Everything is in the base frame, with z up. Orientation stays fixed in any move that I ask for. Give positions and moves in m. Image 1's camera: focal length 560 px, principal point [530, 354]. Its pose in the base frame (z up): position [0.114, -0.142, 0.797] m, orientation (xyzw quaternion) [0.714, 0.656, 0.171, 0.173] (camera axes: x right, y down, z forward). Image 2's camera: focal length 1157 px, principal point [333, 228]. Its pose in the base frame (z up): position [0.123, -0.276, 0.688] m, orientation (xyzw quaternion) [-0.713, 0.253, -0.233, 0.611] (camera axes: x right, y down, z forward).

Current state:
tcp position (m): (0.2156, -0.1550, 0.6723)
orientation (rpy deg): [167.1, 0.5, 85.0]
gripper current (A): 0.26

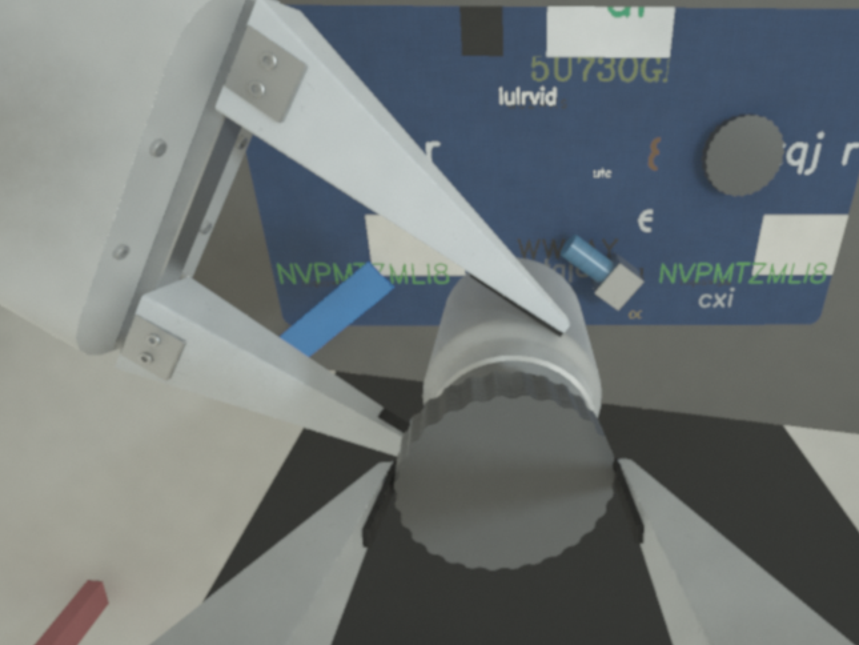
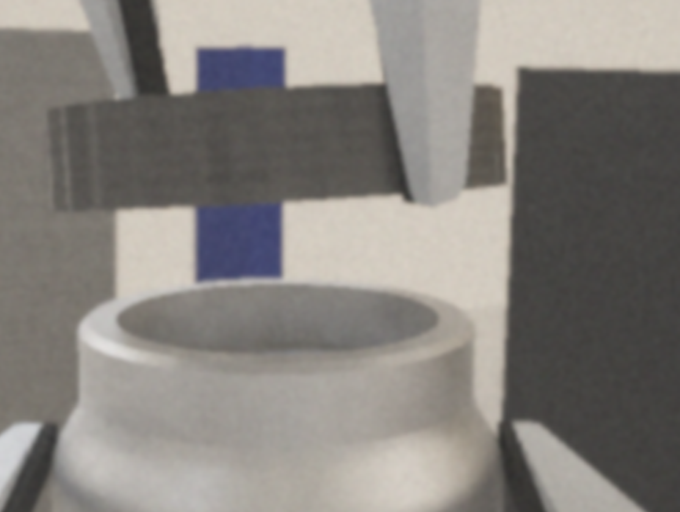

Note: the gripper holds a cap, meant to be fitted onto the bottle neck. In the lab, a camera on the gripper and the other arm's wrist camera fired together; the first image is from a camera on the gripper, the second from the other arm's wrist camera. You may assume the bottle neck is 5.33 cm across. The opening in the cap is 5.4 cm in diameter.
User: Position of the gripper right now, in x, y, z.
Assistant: (0.2156, -0.1550, 0.6723)
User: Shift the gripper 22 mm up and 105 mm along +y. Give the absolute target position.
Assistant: (0.2156, -0.0500, 0.6943)
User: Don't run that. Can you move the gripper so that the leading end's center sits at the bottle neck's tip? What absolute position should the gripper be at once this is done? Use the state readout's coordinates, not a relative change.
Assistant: (0.2175, -0.1527, 0.6558)
